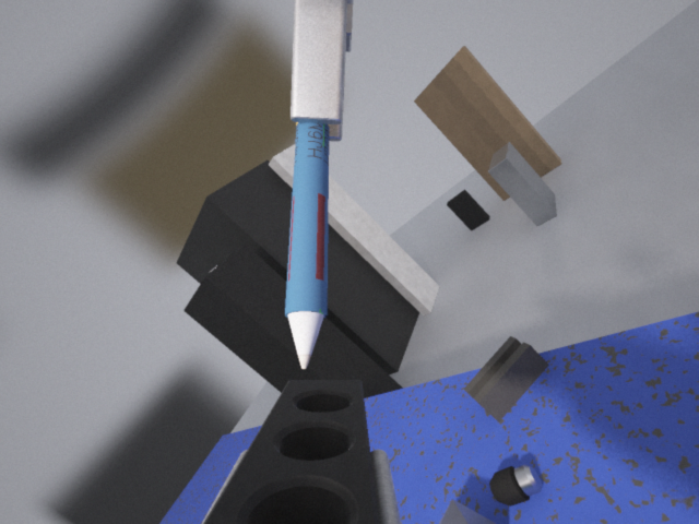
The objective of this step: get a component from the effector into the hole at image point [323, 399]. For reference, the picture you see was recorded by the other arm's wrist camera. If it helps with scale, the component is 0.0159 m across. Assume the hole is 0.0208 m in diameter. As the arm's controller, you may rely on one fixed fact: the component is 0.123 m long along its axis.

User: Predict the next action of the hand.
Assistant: Swing the component's rear end 19° towards the camera, pivoting on its leading end. Shift the component 7.1 mm right and 8.3 mm away from the camera. Then slide it straight in.
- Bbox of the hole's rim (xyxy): [295, 390, 350, 410]
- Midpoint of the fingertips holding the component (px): (318, 130)
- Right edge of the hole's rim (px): (350, 398)
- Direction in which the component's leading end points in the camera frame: [0.01, 0.93, -0.38]
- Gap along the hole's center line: 14.2 mm
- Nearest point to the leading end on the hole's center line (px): (323, 362)
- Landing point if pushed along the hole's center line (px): (303, 409)
